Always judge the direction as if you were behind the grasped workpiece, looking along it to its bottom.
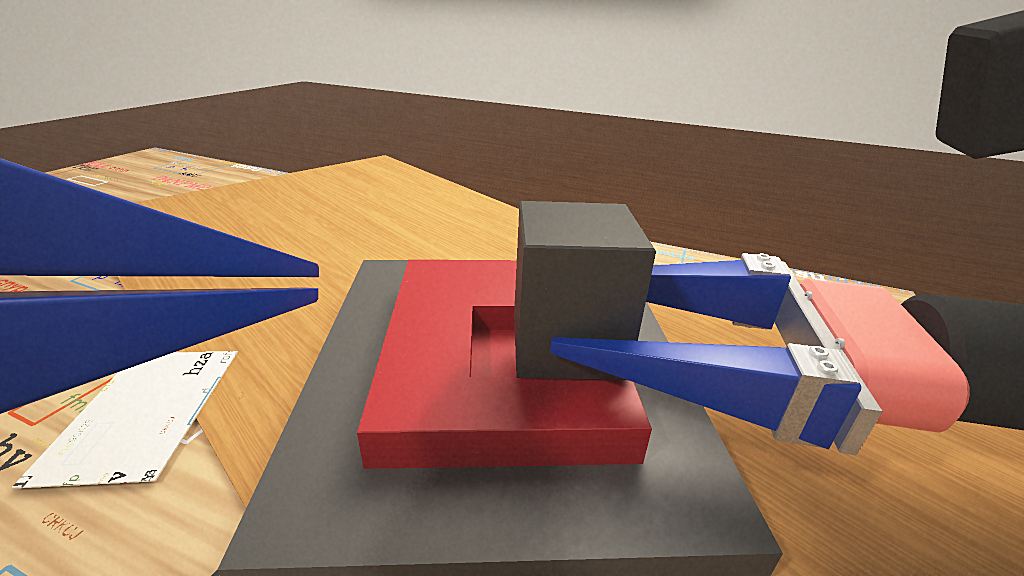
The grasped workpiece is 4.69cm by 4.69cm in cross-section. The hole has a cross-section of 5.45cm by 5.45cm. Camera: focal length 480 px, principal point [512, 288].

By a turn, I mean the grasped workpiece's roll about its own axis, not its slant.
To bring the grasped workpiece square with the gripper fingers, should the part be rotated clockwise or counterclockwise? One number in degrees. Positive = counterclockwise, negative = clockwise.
-12
